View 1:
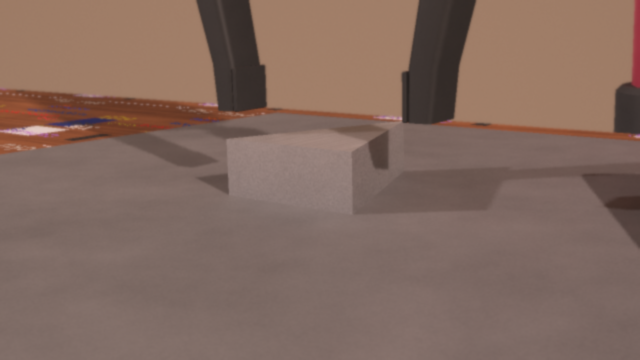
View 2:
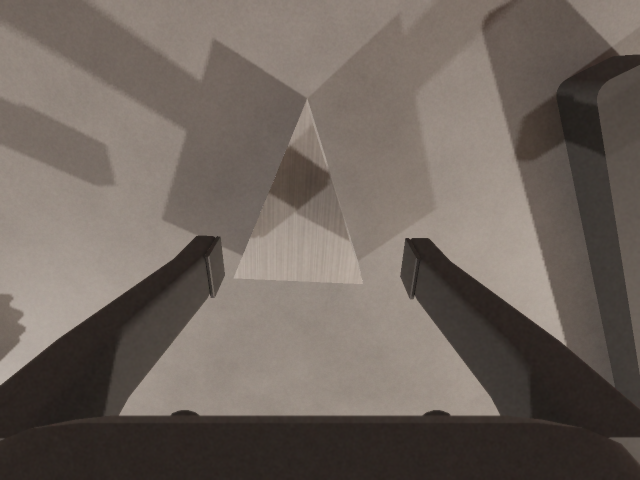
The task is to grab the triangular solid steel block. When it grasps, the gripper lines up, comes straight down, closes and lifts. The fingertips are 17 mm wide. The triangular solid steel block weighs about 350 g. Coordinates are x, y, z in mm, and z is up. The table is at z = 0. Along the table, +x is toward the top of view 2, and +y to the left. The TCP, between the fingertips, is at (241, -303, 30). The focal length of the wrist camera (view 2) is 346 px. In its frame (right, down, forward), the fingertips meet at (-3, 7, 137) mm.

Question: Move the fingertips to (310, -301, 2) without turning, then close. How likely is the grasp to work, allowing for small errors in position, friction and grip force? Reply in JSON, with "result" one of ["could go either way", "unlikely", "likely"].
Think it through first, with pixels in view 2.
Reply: Open fingertips: (214, 62) and (400, 65)
Their height above the table: 2 mm
Way in: clear.
Between the pads: nothing. They close 4 mm to the side of it.
Answer: {"result": "unlikely"}
